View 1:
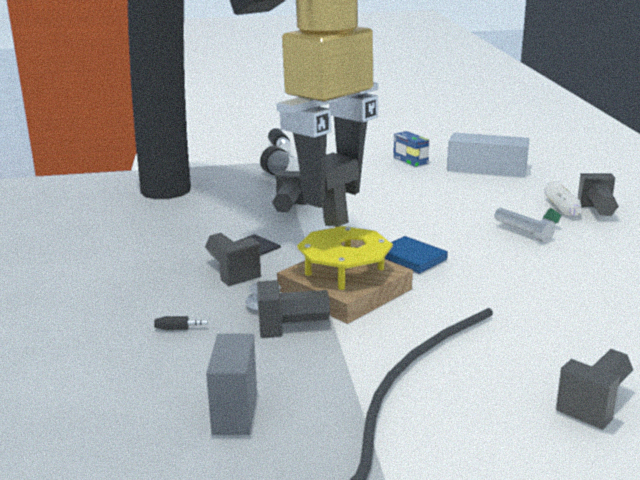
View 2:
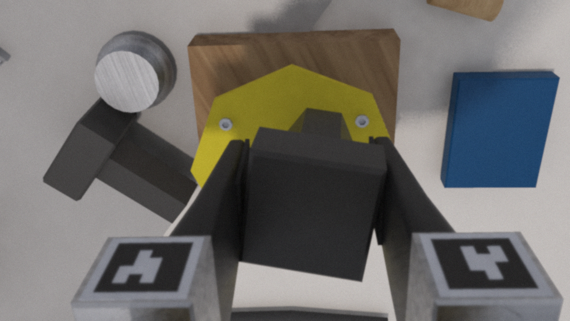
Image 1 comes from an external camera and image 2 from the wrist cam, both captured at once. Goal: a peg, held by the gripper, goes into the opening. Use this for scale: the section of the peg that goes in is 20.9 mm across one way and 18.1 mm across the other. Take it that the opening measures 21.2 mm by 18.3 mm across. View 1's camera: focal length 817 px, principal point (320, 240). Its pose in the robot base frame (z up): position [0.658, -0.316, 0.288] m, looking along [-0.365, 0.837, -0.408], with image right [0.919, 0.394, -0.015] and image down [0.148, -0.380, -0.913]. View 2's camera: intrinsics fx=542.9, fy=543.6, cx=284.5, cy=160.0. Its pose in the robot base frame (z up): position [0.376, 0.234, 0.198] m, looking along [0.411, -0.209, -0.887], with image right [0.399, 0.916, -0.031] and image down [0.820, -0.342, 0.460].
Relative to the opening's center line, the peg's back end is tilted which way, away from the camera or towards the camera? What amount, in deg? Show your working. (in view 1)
If it were straight, the peg would be seen about 67° from end-on
It's seen about 66° from end-on
Its back end leans 67 - 66 = 1° towards the camera, so its tip points away from the camera
So: towards, 1°
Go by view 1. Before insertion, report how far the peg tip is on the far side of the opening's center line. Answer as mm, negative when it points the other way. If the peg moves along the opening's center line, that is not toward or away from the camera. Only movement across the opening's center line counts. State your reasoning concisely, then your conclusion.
View 1: tip at (336, 221), opening at (352, 241)
View 2: tip at (319, 138), opening at (317, 171)
Let g be the gap along the axis, d the offset away from view 1's camera, and s the offset to the right in view 1
s ≈ -12.5 mm
In view 1 it looks 15.3 mm out along the axis: 0.91 g + 0.41 d = 15.3
In view 2 it looks -10.0 mm out along the axis: 0.48 g - 0.58 d + 0.66 s = -10.0
Solving: g = 11.3 mm, d = 12.3 mm
So: +12.3
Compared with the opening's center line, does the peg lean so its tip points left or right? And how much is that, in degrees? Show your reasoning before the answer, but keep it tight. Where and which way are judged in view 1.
Tip at (336, 221)
30 mm back along its center line: (332, 184)
If it were straight, that would be at (335, 184)
The difference has a component of 3.8 px left
At about 1.35 px/mm, that's 3.8 / 1.35 = 2.8 mm
Its back end leans asin(2.8 / 30) = 5° that way, so its tip points right
So: right, 5°
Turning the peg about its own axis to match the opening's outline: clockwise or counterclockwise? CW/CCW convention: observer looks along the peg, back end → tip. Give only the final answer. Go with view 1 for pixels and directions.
counterclockwise
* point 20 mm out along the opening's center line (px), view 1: (352, 217)
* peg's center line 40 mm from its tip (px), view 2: (310, 201)
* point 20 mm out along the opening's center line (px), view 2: (319, 203)
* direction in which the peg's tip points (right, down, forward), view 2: [0.11, -0.41, 0.91]
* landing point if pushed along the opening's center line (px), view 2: (318, 123)
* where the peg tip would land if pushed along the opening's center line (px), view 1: (336, 235)
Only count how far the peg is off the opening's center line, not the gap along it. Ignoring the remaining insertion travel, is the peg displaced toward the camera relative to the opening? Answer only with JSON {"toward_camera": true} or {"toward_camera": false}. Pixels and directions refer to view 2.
{"toward_camera": true}
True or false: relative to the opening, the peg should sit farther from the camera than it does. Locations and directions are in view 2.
True
